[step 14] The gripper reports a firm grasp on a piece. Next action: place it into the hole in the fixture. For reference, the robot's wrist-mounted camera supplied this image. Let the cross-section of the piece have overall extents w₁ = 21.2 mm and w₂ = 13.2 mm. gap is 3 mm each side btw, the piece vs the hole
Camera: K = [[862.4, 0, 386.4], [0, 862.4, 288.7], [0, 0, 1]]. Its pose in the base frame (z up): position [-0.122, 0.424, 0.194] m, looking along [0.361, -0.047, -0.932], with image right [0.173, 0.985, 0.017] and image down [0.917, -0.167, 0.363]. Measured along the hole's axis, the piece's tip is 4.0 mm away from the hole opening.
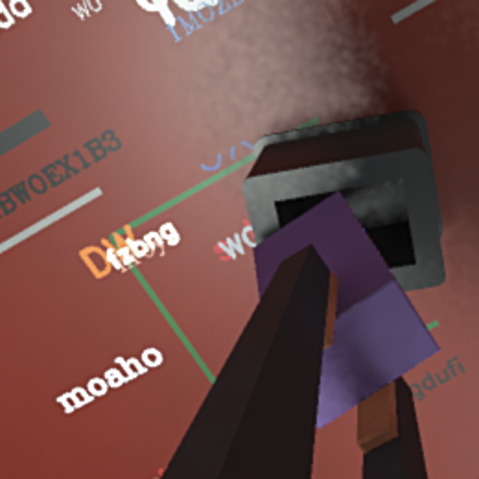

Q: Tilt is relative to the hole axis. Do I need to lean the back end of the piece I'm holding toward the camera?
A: No.
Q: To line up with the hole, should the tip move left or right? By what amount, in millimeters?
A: Right, 6.6 mm
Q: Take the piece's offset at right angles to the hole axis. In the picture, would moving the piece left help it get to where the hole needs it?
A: No
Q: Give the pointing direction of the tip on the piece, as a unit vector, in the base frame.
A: [0.02, -0.17, -0.99]
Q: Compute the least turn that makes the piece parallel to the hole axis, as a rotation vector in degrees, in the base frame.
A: [10, 1, 0]
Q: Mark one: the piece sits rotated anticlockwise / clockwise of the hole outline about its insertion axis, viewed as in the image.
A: anticlockwise
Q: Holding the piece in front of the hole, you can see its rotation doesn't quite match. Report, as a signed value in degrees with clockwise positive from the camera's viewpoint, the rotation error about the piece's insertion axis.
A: -22 degrees
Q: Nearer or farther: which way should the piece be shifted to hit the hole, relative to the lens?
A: Nearer
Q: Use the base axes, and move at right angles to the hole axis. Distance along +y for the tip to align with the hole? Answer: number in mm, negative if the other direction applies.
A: +6.9
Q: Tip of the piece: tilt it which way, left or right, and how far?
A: 9° to the right
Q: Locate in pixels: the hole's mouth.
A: (346, 233)
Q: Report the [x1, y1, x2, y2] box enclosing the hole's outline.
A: [273, 178, 416, 285]
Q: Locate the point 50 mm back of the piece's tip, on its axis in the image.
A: (345, 329)
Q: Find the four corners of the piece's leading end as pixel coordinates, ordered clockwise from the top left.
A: (252, 247), (338, 190), (372, 241), (288, 296)
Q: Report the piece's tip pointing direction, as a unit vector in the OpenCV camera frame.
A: [-0.18, -0.31, 0.93]
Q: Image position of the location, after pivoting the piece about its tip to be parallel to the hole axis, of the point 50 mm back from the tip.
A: (292, 346)
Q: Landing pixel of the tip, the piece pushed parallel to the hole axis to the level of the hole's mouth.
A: (314, 238)
